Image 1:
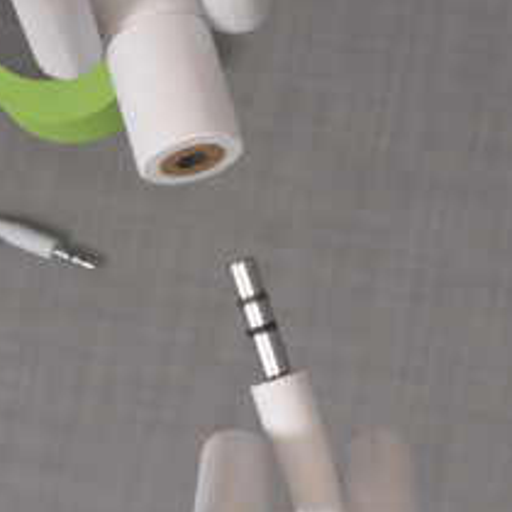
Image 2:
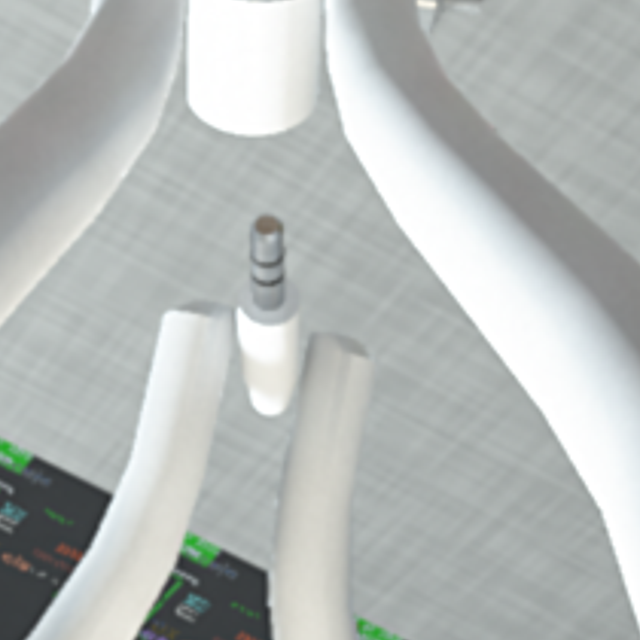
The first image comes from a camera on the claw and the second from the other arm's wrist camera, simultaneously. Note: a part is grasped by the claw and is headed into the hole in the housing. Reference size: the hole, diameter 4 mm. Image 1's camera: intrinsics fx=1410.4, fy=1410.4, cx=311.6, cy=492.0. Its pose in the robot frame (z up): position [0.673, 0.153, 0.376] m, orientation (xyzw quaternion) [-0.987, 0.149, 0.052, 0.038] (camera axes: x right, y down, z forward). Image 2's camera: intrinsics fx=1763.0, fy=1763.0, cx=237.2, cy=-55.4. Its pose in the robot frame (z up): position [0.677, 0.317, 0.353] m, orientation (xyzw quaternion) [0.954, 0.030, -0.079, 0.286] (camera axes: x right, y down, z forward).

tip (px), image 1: [239, 259]
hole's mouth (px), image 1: [192, 160]
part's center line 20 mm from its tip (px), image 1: [294, 427]
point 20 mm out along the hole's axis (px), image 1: [240, 320]
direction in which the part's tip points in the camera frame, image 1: [-0.31, -0.94, -0.14]
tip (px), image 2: [266, 225]
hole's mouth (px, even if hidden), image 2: [253, 98]
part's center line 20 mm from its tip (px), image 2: [269, 329]
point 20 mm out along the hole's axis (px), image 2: [248, 256]
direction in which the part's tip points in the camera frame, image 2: [-0.03, -0.69, -0.73]
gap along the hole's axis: 13.8 mm
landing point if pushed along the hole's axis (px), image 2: [270, 113]
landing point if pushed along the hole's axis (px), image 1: [205, 147]

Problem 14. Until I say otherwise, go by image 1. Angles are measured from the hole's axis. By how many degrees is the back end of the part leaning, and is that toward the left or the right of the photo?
2°, toward the right.

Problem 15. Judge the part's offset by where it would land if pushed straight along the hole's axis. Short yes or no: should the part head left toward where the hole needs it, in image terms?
Yes

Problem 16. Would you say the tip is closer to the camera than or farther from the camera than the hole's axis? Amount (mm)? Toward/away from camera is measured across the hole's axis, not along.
2.4 mm closer

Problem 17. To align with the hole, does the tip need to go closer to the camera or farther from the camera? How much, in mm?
2.4 mm farther

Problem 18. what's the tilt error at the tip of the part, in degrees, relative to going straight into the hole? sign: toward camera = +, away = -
+17°
